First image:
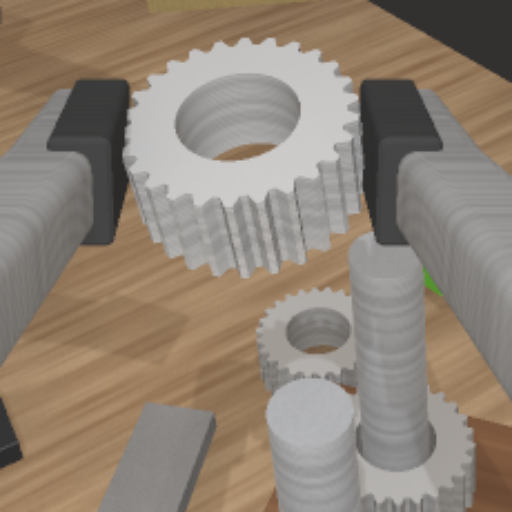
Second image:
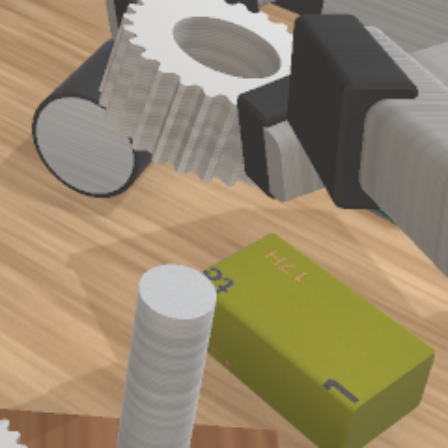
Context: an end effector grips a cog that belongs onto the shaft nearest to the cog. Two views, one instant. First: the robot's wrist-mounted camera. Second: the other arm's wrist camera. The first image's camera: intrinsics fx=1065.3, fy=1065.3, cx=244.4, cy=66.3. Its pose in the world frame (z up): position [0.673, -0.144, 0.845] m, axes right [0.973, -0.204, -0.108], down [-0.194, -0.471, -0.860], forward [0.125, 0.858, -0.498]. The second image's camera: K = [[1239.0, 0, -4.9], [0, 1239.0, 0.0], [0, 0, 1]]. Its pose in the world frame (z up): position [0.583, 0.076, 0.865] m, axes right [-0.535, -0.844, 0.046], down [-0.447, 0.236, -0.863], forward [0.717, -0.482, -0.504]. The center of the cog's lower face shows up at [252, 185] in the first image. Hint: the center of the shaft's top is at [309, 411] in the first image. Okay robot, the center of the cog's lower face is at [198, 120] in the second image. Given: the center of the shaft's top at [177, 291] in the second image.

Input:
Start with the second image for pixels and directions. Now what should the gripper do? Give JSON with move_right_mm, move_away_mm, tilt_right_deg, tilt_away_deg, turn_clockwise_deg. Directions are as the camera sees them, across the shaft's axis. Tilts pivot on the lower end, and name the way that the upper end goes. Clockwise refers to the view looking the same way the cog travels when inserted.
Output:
{"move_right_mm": 0.9, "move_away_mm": 5.9, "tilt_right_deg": -10, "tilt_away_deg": -4, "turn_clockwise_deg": 0}
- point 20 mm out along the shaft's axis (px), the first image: [298, 308]
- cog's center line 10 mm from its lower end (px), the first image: [241, 131]
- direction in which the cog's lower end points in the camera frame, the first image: [0.15, 0.75, 0.64]
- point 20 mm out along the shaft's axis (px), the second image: [192, 196]
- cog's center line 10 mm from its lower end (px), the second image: [220, 63]
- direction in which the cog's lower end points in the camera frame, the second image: [-0.23, 0.85, 0.47]
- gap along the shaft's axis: 38.4 mm
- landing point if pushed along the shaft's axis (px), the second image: [167, 314]
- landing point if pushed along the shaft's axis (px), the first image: [279, 392]
